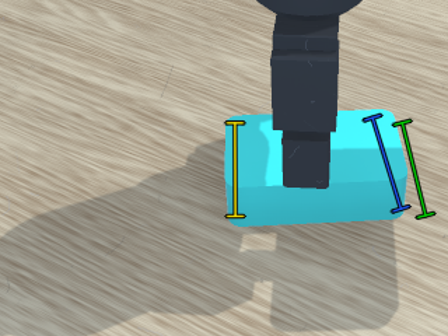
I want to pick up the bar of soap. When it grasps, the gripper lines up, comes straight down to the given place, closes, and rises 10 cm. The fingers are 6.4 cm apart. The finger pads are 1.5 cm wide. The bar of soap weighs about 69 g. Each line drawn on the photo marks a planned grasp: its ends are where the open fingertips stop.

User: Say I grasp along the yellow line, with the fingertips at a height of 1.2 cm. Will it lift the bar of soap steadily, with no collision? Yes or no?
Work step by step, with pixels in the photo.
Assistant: Open fingertips: [234, 122] and [235, 216]
Way in: clear.
The fingers overlap it by 1.0 cm from their tips.
Width at the pads: 4.9 cm
Once gripped, the pads press on it head-on.
Weight: about 69 g
Center of mass: [313, 165], 3.5 cm horizontally from the middle of where it's gripped
The pads can hold that.
Answer: Yes
